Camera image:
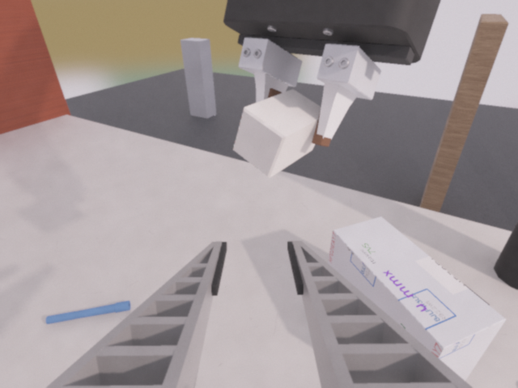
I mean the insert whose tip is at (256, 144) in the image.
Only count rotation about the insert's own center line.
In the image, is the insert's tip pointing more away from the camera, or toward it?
toward

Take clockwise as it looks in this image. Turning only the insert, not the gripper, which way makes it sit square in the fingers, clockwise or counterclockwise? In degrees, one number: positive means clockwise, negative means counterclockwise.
-20
